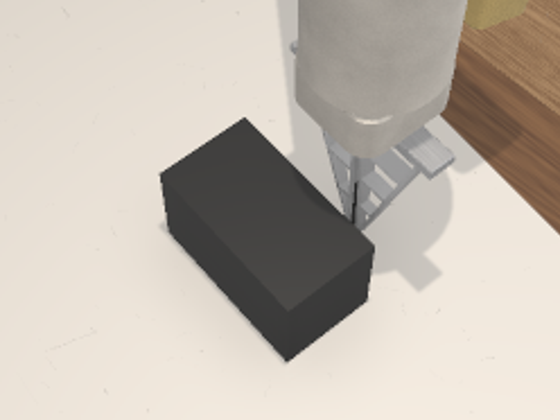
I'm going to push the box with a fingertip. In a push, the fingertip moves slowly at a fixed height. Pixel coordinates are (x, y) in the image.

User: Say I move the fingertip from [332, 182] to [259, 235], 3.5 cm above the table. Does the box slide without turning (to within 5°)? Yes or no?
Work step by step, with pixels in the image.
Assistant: In the image, it goes mostly left.
The center of mass is at [265, 238]. Projected to the push's height, it's at [265, 230].
The push's line passes through the center of mass.
Pushing left, through the center of mass, slides it with almost no turn.
Answer: Yes
